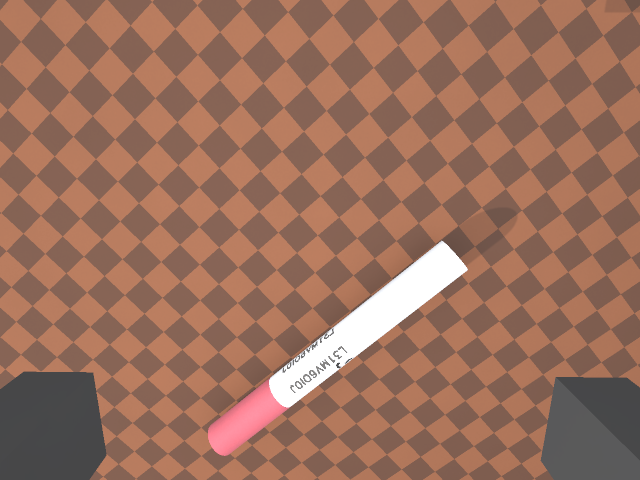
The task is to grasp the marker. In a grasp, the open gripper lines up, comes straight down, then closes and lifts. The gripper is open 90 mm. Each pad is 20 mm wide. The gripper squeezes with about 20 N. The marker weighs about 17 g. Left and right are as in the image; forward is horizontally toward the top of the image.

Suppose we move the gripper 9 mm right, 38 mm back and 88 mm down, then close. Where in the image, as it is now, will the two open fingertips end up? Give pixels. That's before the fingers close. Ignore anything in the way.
(245, 350) and (442, 351)

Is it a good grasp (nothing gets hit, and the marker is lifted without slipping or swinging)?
Yes

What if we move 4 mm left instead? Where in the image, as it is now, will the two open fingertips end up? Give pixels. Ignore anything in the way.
(83, 411) and (524, 416)

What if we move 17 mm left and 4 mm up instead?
(3, 424) and (465, 429)

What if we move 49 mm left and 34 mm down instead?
(6, 330) and (310, 333)

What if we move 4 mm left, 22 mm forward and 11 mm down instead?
(103, 288) and (513, 291)

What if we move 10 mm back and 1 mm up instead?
(108, 455) and (540, 461)
